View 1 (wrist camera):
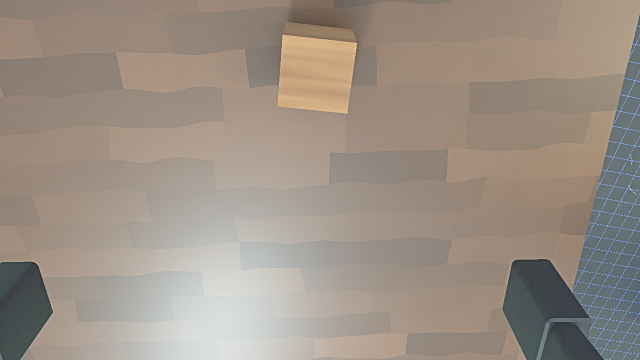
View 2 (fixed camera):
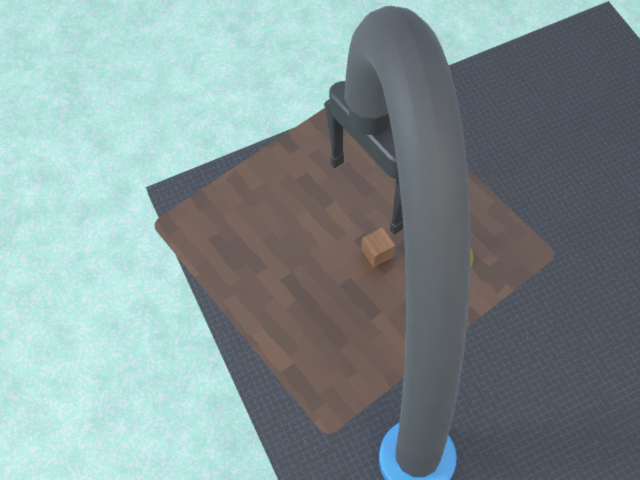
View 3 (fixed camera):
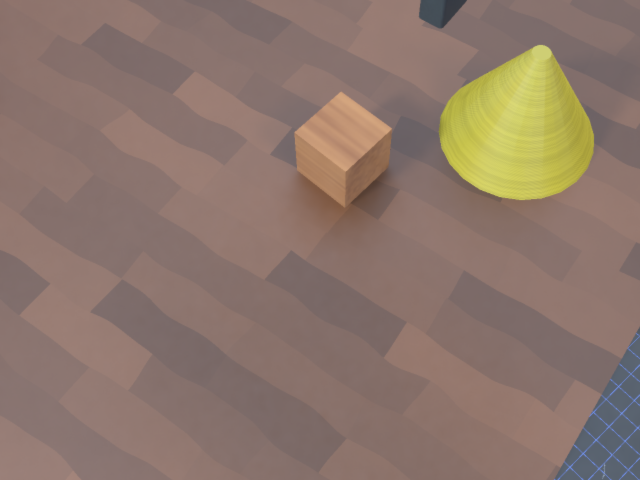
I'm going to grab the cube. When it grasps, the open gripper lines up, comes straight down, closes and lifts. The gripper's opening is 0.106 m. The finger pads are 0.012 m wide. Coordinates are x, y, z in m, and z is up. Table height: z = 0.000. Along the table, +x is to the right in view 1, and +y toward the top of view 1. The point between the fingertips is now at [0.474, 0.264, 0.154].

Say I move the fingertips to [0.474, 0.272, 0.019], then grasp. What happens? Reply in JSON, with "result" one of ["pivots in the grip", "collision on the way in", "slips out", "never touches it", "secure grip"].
{"result": "secure grip"}

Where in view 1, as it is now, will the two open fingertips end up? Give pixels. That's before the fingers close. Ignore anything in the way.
[184, 85] and [412, 84]

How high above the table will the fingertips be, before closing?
0.019 m

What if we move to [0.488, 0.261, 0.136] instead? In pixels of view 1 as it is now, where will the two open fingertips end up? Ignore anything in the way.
[135, 253] and [535, 251]

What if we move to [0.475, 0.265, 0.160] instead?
[39, 299] and [523, 297]

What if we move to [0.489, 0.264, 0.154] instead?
[114, 287] and [573, 285]

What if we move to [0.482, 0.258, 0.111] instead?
[146, 214] and [483, 212]
